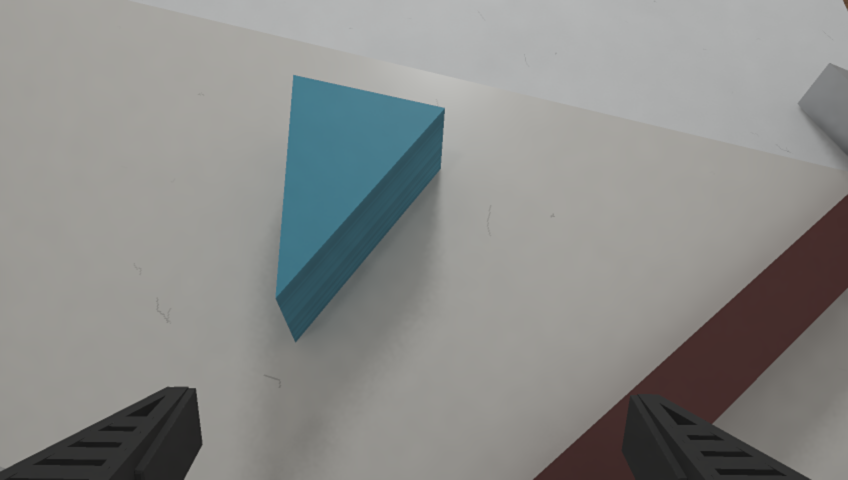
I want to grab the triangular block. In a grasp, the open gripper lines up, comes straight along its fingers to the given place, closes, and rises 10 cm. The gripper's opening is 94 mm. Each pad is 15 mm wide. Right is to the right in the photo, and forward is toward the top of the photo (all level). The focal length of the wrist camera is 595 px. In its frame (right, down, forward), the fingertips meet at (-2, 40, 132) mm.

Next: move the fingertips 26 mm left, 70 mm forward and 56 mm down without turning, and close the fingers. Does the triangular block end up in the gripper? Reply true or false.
true

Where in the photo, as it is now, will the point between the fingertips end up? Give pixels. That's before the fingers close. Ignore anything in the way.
(342, 262)

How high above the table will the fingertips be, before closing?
12 mm

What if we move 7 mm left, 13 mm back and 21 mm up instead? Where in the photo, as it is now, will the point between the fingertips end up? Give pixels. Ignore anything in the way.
(372, 459)

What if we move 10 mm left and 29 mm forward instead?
(375, 299)

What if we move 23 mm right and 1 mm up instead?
(518, 418)

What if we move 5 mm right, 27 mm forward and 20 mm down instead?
(430, 338)

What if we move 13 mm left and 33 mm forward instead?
(364, 285)

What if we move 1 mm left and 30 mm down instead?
(407, 448)

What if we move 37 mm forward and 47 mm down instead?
(413, 340)
